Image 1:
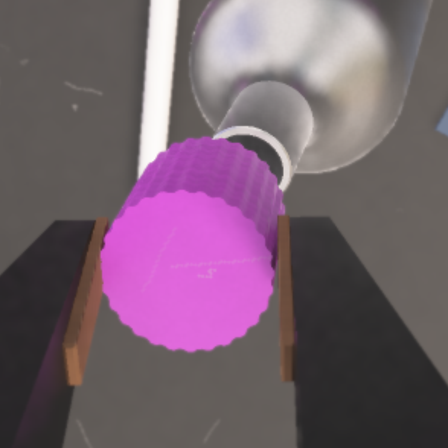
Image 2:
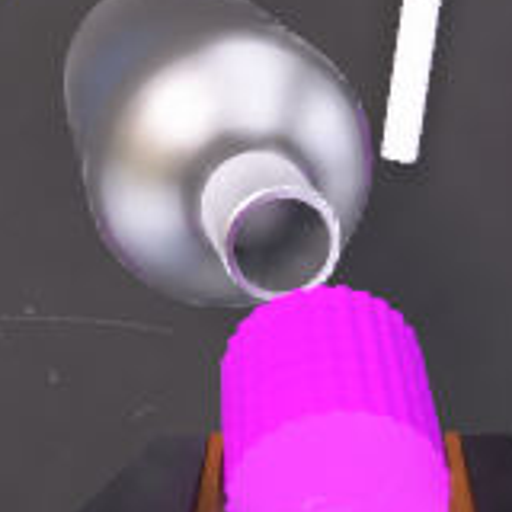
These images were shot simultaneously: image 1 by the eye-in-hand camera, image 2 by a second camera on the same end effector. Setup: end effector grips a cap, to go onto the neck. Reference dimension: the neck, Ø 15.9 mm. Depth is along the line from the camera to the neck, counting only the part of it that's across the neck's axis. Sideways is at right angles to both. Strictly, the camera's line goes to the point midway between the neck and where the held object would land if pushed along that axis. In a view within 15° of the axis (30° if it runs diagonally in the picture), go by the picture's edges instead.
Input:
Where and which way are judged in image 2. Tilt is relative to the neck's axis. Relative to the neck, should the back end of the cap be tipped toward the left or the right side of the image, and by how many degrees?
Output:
Toward the right side, 9 degrees
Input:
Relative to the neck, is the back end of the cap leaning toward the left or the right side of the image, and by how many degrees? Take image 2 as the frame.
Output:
Toward the left side, 9 degrees
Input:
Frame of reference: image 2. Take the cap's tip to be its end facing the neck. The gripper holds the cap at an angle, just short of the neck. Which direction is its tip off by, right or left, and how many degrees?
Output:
Right, 9 degrees
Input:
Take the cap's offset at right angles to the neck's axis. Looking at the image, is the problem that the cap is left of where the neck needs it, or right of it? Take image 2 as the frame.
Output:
It's left of it.
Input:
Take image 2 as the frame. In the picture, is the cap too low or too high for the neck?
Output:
It's too low in the picture.
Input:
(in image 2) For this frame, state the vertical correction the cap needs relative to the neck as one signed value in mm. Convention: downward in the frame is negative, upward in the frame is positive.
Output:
+7.0 mm
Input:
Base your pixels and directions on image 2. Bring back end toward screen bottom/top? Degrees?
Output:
Toward screen top, 11°
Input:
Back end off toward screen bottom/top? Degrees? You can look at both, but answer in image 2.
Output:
Toward screen bottom, 11°
